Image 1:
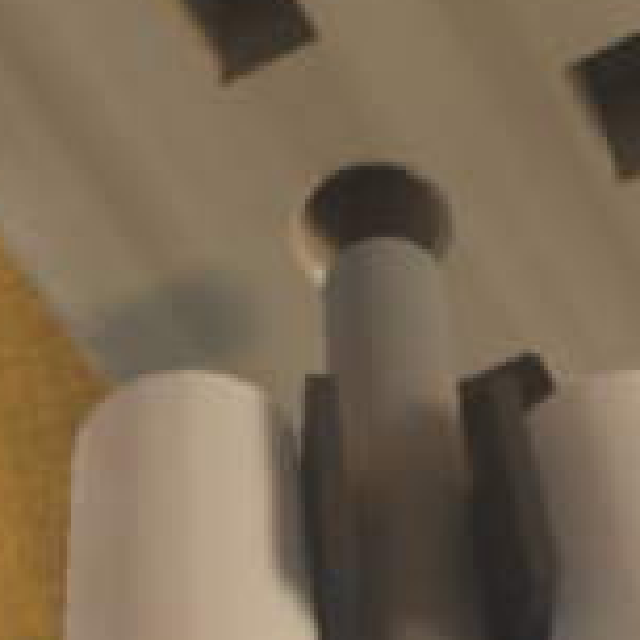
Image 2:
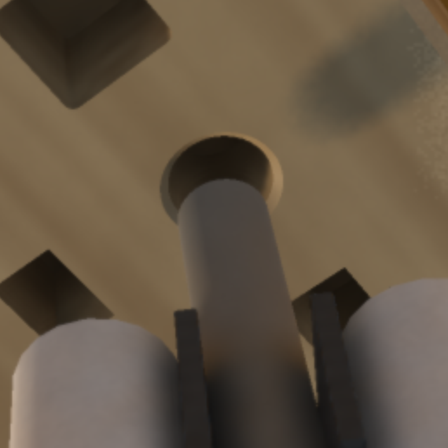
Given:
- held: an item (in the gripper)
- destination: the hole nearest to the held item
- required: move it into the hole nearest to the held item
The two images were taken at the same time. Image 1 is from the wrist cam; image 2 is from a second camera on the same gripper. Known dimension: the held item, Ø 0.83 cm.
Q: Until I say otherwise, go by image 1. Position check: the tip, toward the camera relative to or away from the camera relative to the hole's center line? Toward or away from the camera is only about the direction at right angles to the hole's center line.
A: away
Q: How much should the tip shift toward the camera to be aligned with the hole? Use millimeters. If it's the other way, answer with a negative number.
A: 0.7
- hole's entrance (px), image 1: (370, 230)
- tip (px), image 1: (382, 288)
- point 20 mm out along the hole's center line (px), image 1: (385, 391)
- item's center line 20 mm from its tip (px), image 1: (398, 462)
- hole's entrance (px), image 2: (221, 186)
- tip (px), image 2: (223, 218)
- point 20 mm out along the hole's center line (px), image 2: (247, 308)
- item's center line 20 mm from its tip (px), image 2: (249, 349)
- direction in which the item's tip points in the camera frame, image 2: [-0.04, -0.60, 0.80]
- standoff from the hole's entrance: 6.6 mm
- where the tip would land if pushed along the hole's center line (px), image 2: (215, 181)
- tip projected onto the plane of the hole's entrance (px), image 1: (377, 238)
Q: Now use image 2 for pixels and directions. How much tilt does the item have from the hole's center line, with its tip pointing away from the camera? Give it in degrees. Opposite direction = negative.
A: 0
